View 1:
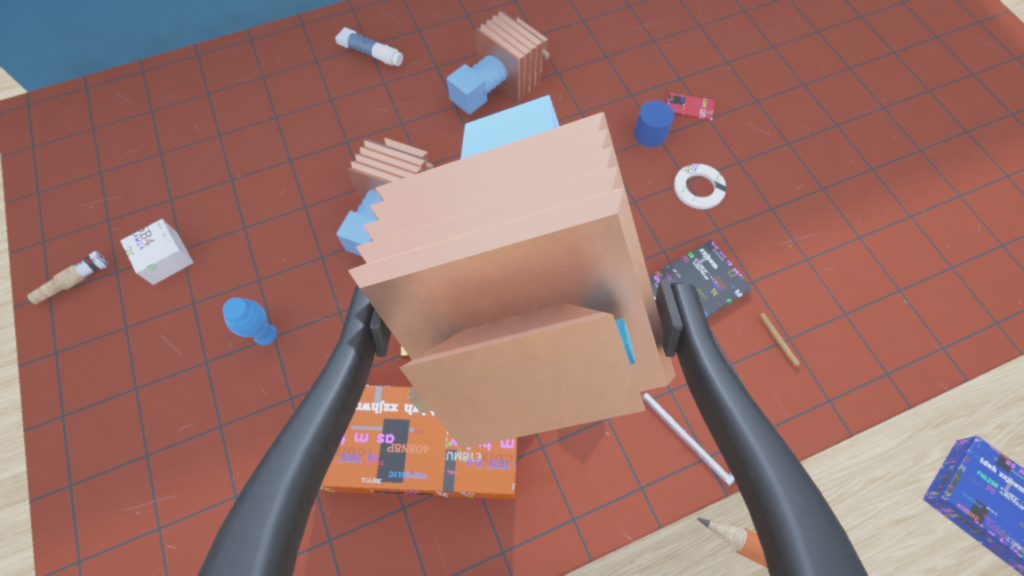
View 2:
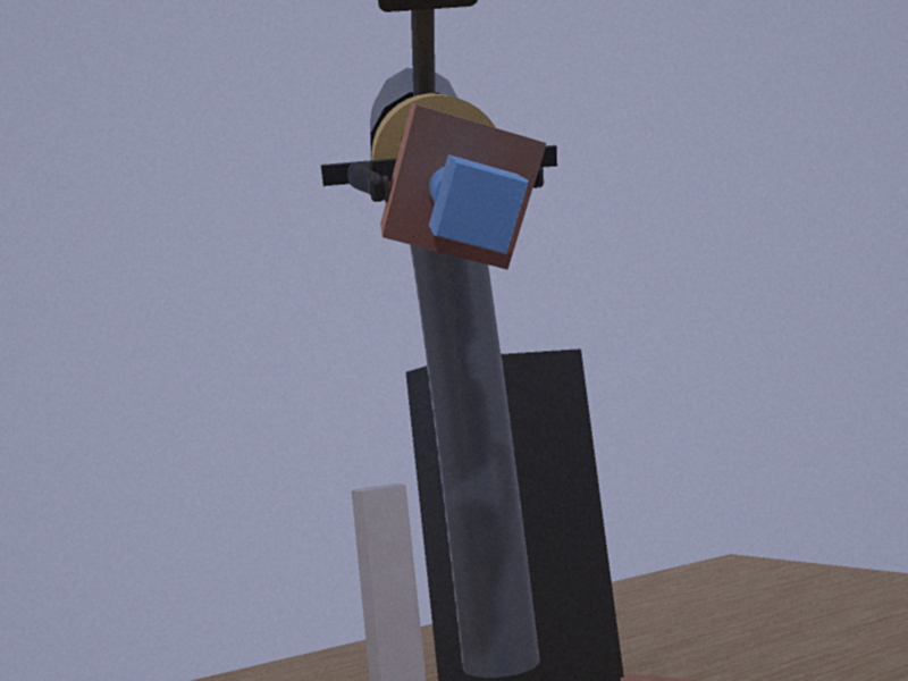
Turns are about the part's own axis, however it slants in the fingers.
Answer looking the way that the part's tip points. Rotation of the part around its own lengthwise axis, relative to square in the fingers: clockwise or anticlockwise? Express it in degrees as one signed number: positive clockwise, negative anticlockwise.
-20
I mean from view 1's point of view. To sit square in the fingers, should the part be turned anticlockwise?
no
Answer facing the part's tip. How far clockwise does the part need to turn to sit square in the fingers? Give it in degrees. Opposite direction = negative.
-20
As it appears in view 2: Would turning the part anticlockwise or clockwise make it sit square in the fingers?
anticlockwise
